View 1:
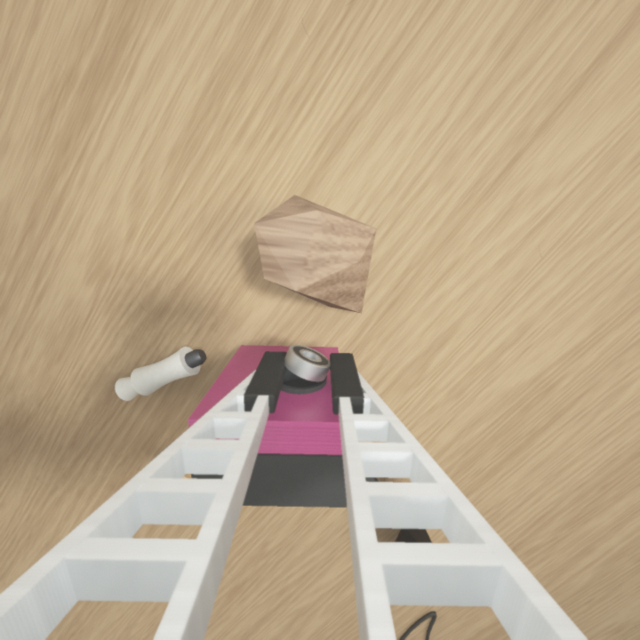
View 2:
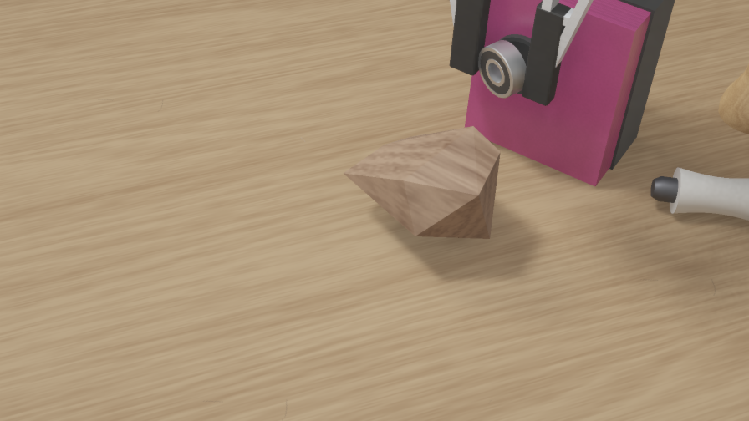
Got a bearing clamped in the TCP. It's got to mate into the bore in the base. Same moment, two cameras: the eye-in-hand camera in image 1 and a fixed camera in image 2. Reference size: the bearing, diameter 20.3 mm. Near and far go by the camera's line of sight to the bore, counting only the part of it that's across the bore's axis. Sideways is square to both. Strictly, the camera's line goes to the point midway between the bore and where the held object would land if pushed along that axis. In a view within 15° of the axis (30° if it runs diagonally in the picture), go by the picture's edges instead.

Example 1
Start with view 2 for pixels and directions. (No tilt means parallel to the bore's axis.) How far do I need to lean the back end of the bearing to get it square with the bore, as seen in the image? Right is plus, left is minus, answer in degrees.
18°
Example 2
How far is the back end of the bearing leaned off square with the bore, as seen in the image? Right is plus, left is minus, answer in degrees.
-18°
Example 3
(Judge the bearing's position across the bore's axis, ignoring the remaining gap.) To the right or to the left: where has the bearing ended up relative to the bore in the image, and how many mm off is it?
To the left, 2.7 mm
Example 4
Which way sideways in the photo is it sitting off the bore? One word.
left
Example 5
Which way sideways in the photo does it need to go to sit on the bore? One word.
right
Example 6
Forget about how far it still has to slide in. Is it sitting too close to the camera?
Yes
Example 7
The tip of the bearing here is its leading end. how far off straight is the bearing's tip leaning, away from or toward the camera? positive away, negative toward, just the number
-14°
